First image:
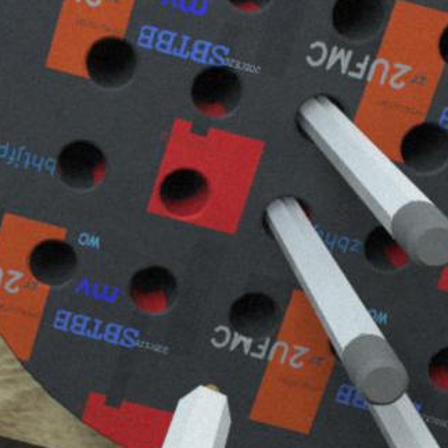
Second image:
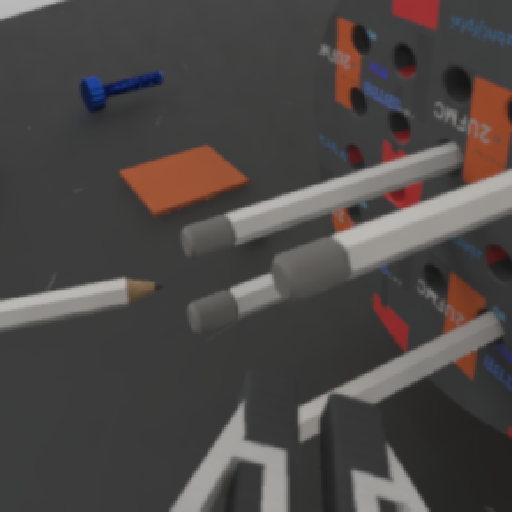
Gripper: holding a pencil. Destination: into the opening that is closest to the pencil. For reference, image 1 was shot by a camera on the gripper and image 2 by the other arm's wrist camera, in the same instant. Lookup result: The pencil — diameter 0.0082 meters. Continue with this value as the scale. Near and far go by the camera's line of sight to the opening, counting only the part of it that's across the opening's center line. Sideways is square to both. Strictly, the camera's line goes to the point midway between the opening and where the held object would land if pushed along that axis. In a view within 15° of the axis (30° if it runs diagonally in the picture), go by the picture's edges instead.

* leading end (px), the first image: (212,386)
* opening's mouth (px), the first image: (184,194)
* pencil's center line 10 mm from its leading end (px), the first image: (205,410)
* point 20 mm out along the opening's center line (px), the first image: (194,221)
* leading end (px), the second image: (163,285)
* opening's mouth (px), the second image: (394,188)
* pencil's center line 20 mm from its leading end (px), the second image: (93,298)
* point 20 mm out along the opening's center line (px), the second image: (347,204)
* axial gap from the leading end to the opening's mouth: 84.9 mm
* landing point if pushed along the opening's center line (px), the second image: (389,204)
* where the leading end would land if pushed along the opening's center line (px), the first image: (167,224)
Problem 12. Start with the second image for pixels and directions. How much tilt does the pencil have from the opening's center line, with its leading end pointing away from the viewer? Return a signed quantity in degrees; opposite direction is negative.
-11
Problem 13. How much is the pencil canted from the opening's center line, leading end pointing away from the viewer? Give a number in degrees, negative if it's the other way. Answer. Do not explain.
-11
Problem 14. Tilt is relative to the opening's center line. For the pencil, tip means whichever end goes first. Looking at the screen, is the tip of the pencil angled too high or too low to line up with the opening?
Too low
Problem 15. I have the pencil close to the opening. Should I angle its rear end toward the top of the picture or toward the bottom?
Bottom
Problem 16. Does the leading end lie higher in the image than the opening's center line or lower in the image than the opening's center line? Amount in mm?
4.9 mm lower
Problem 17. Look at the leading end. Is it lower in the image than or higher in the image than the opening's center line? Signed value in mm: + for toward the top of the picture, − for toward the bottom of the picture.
-4.9
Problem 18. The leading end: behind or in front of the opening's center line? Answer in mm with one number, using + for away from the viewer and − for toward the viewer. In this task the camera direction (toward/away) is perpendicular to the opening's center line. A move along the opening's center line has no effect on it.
6.3
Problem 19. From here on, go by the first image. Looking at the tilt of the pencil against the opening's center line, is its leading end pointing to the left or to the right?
right
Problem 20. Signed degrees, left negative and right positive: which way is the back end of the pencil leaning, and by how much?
-11°
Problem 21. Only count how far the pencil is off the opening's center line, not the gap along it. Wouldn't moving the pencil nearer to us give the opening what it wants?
Yes
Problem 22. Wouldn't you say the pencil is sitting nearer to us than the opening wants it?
No
